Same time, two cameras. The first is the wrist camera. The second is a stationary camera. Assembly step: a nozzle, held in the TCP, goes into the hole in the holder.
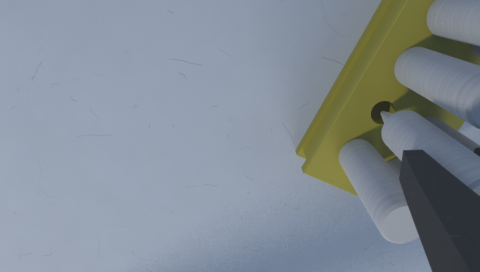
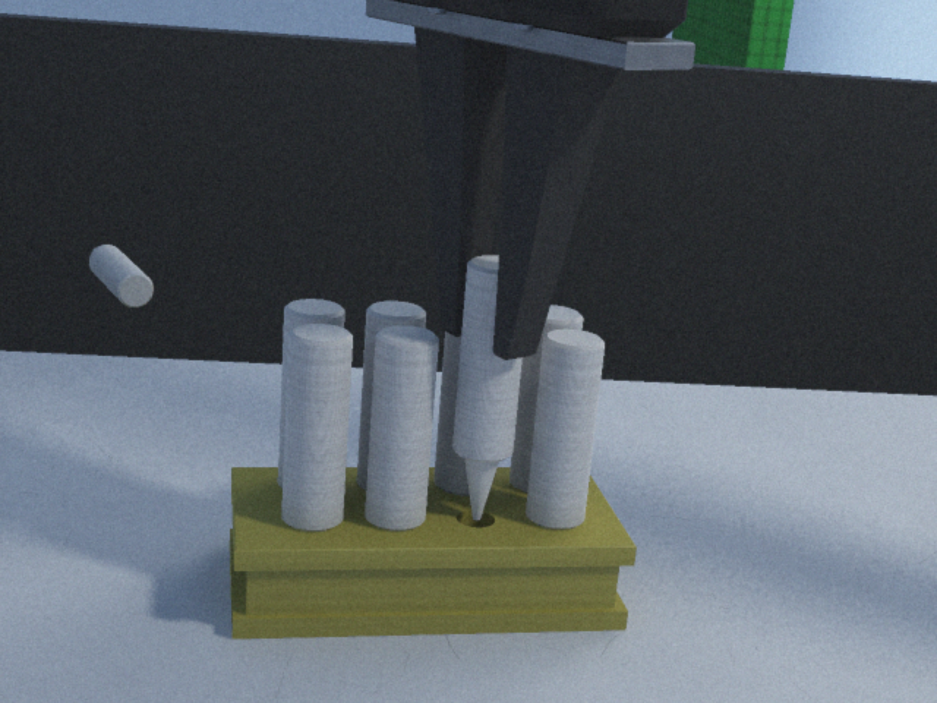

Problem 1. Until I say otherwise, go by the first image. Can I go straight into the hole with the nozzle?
Yes. It's lined up and straight, so slide it straight in.
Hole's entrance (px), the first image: [383, 112]
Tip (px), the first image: [382, 113]
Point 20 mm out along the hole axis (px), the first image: [401, 128]
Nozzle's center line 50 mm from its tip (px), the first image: [441, 163]
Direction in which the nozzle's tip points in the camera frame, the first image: [-0.01, -0.38, 0.93]
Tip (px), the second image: [476, 518]
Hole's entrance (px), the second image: [475, 519]
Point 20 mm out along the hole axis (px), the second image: [481, 452]
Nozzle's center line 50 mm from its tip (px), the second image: [491, 348]
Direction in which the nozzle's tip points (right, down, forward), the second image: [-0.08, 0.95, 0.31]
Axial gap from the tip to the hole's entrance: 0 mm
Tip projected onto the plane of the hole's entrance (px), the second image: [476, 519]
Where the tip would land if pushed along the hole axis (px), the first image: [382, 113]
